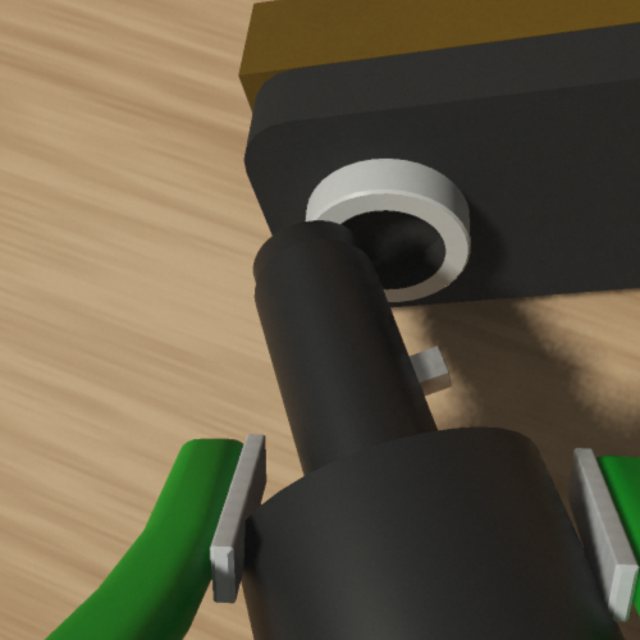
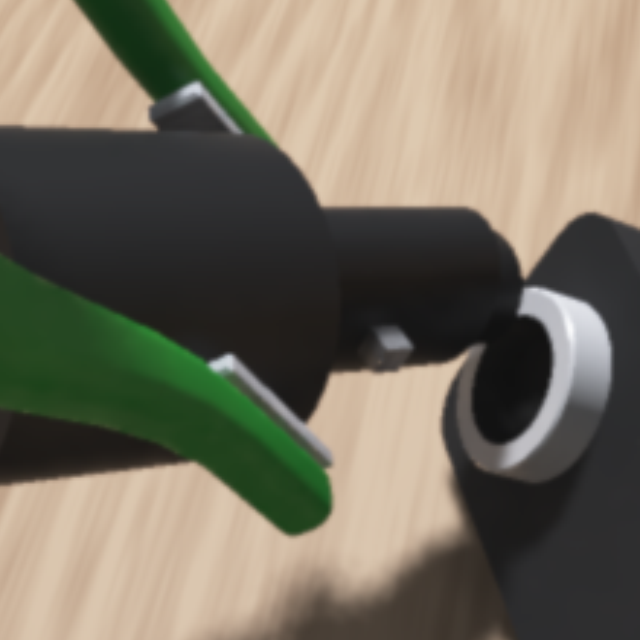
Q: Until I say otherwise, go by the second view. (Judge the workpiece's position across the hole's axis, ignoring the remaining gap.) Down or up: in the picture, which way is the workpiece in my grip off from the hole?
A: up

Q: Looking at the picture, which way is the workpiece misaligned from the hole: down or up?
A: Up

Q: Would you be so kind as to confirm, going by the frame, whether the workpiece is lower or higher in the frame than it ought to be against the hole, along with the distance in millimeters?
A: Higher, 10.6 mm

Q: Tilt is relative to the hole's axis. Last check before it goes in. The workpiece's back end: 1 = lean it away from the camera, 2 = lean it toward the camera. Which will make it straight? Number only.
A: 1

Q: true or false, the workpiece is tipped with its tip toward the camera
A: false

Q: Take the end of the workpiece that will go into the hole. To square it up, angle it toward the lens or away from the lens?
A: Toward the lens

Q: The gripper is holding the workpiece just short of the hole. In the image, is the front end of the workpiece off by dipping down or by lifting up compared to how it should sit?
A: up

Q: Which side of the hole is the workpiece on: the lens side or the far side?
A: the far side

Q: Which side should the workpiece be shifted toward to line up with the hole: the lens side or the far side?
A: the lens side

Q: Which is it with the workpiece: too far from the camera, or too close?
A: Too far from the camera, 5.5 mm.
